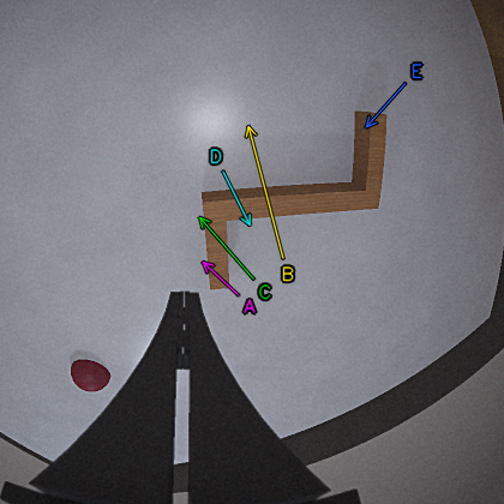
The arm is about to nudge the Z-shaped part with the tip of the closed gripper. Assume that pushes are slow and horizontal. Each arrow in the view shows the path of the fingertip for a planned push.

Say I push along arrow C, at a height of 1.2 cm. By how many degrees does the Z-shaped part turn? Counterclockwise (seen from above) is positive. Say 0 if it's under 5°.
-21
